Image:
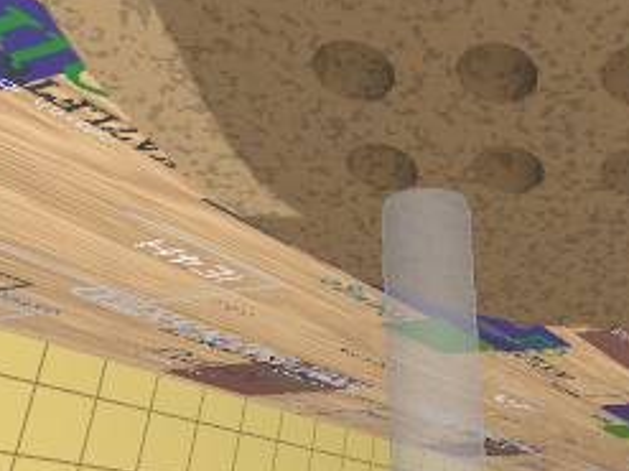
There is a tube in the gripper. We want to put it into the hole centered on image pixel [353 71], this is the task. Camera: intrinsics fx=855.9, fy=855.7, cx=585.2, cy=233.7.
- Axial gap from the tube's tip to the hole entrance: 19 mm
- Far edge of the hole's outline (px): [348, 99]
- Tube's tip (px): [425, 201]

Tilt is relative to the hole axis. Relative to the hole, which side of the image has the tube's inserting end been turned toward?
Left

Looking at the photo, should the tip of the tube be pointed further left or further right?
It should be pointed further right.
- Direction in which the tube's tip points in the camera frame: [-0.10, -0.96, 0.27]
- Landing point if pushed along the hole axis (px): [449, 73]
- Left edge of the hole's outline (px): [312, 60]
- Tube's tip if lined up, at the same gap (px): [316, 198]

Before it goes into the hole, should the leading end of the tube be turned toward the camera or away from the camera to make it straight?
away
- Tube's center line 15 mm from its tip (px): [432, 352]
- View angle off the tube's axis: 71.2°

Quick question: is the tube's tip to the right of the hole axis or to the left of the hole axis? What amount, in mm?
10 mm right

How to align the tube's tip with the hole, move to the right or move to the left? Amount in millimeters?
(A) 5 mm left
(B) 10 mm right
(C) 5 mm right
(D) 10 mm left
D
